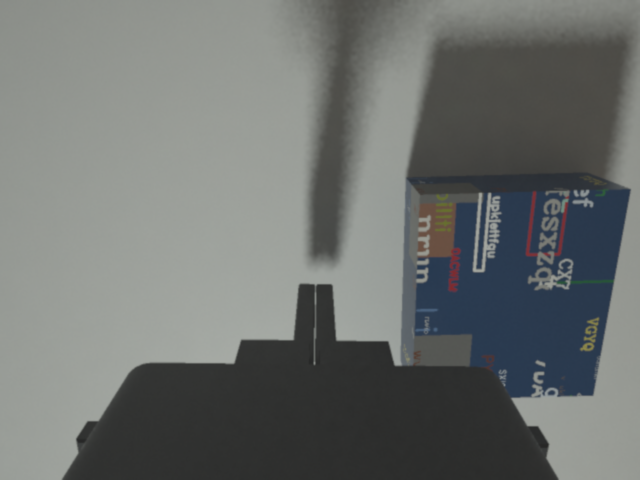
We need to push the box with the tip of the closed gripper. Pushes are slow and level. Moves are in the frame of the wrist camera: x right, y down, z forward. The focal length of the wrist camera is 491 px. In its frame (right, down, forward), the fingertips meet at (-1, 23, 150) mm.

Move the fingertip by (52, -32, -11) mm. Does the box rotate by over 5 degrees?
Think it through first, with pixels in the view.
The push goes from (315, 316) to (498, 207).
In the view, it goes mostly right.
The center of mass is at (499, 286).
The push's line passes above the center of mass.
Pushing right, above the center of mass, turns it clockwise.
Answer: Yes

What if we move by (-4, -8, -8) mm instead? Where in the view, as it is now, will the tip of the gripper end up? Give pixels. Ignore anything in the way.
(302, 293)
